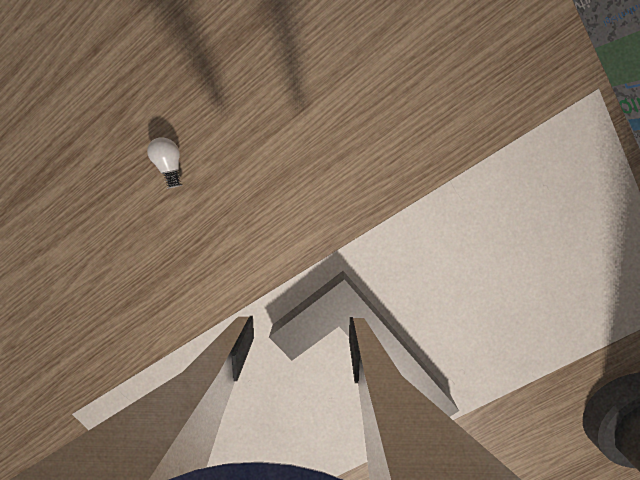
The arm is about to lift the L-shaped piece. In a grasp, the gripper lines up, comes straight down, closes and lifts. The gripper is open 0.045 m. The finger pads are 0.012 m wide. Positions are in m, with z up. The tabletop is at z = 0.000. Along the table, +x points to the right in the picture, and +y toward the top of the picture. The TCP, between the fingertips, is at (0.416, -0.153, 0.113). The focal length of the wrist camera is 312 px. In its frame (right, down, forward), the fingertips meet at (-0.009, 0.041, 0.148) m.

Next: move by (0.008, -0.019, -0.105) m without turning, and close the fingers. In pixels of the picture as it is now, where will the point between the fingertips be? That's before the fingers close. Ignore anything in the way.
(320, 279)

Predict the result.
A finger hits the L-shaped piece on the way in.

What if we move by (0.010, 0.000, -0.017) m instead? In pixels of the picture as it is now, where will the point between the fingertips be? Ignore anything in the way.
(322, 310)

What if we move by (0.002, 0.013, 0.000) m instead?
(305, 303)

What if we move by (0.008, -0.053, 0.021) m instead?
(317, 457)

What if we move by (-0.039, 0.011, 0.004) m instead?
(213, 309)

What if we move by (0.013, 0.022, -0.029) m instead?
(329, 263)

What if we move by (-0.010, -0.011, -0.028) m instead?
(288, 317)

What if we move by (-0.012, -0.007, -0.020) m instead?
(282, 318)

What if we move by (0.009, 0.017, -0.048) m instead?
(321, 261)
